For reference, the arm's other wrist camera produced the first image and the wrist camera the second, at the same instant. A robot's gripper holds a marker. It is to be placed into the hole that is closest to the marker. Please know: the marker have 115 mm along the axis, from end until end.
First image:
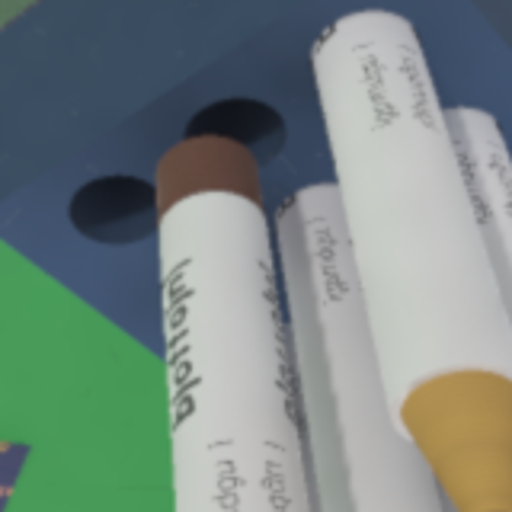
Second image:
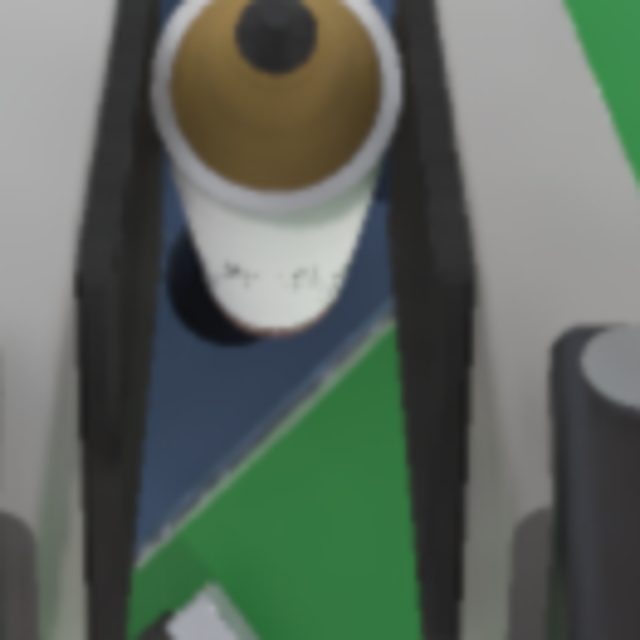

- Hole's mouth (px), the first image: (234, 137)
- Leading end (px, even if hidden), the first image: (206, 169)
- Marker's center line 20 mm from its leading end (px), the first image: (217, 280)
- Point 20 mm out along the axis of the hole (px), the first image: (249, 242)
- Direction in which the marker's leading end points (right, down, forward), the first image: [0.00, -0.67, 0.74]
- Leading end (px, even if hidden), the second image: (275, 265)
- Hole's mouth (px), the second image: (233, 274)
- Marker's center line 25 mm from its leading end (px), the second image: (275, 236)
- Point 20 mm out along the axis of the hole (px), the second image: (228, 253)
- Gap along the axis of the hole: 0.6 cm
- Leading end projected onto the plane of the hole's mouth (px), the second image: (275, 271)
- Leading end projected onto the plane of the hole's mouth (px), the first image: (202, 138)
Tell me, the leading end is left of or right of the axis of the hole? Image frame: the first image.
Left
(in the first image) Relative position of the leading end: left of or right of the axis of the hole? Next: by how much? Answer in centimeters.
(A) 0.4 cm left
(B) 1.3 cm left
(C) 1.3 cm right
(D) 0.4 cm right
A
